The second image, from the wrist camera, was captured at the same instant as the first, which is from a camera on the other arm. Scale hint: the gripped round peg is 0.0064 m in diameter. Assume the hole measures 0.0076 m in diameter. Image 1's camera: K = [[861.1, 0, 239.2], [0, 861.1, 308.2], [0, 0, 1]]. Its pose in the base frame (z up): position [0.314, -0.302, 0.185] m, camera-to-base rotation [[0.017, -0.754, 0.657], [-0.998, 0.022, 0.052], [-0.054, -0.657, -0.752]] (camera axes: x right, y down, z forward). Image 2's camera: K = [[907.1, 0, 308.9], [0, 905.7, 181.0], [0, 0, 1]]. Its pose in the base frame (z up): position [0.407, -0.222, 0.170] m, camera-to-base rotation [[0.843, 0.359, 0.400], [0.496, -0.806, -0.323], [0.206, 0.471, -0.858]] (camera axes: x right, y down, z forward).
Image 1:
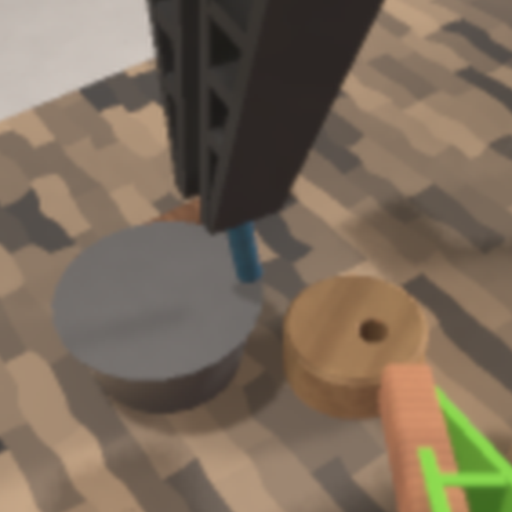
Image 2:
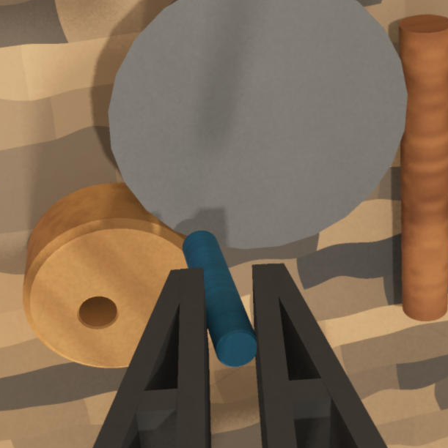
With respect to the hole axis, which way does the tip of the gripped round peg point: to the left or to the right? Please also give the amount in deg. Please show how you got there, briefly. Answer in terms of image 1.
Tip at [249, 274]
10 mm back along its center line: [243, 245]
If it were straight, that would be at [247, 245]
The difference has a component of 4.7 px to the left
At about 4.21 px/mm, that's 4.7 / 4.21 = 1.1 mm
Its back end leans asin(1.1 / 10) = 6° that way, so its tip points to the right
=> right, 6 degrees

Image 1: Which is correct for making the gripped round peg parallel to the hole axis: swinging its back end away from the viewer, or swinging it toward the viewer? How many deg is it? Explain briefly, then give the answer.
Tip at [249, 274]
10 mm back along its center line: [243, 245]
If it were straight, that would be at [247, 245]
The difference has a component of 0.2 px away from the viewer
At about 2.99 px/mm, that's 0.2 / 2.99 = 0.1 mm
Its back end leans asin(0.1 / 10) = 1° that way, so its tip points toward the viewer
=> toward, 1 degree

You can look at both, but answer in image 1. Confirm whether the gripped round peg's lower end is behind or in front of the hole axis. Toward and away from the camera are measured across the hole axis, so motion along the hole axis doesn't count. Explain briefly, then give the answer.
Image 1: tip at [249, 274], hole at [372, 330]
Image 2: tip at [199, 245], hole at [98, 312]
Let g be the gap along the axis, d the offset away from image 1's camera, and s the offset to the right in image 1
s ≈ -30.6 mm
In image 1 it looks 10.7 mm out along the axis: 0.64 g + 0.76 d + 0.08 s = 10.7
In image 2 it looks 17.9 mm across the axis (right is positive): 0.89 d - 0.46 s = 17.9
Solving: g = 15.4 mm, d = 4.3 mm
=> behind
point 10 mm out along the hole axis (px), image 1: [374, 304]
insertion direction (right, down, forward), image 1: [0.05, 0.66, 0.75]
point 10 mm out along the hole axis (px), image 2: [98, 343]
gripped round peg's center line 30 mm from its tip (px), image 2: [232, 334]
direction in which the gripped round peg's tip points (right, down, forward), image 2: [-0.27, -0.38, 0.88]
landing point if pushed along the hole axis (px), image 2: [191, 203]
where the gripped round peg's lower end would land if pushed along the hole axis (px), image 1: [252, 315]
